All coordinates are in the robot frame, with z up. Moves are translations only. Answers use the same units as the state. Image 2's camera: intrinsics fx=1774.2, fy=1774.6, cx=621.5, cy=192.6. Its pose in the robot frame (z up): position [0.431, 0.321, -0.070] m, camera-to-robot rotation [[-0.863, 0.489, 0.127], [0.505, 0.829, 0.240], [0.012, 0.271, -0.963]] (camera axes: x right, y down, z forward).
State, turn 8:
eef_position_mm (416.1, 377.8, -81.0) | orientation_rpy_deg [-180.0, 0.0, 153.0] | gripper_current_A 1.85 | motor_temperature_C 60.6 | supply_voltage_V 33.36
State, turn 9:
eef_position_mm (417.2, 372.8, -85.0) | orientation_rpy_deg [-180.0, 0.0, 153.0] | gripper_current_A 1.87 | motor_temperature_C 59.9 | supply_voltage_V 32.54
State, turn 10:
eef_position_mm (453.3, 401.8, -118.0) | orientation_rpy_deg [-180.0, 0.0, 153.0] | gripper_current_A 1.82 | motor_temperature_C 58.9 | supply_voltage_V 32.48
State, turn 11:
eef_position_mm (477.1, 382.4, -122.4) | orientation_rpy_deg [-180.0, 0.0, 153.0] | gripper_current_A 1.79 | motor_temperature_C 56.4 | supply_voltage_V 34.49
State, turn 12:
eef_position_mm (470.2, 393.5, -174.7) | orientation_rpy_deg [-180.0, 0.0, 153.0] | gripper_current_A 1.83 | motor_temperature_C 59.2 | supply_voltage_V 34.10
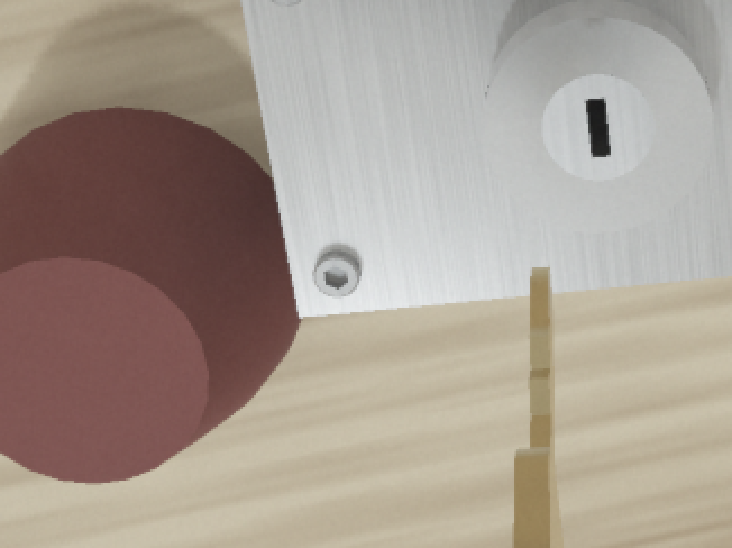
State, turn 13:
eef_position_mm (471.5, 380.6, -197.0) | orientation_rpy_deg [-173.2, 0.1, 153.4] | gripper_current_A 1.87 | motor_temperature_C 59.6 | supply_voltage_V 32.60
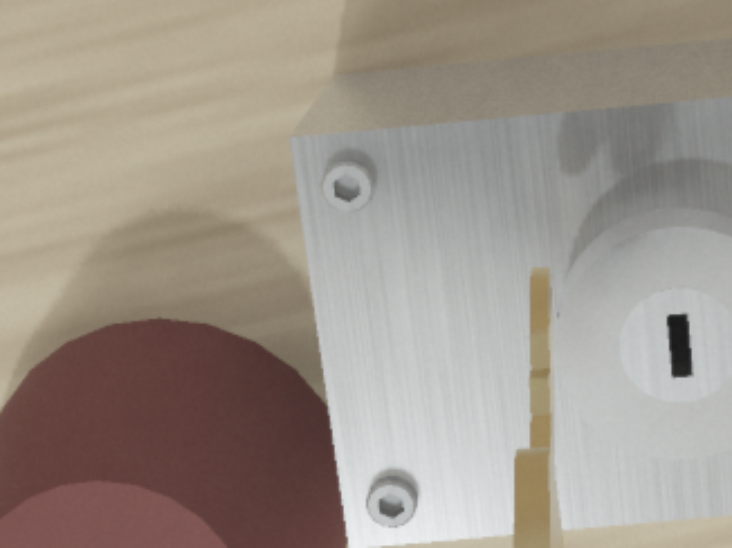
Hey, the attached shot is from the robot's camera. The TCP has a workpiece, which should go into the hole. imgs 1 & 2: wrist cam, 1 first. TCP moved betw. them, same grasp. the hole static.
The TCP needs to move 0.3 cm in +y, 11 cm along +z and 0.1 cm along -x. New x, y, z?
(470.5, 383.6, -87.0)
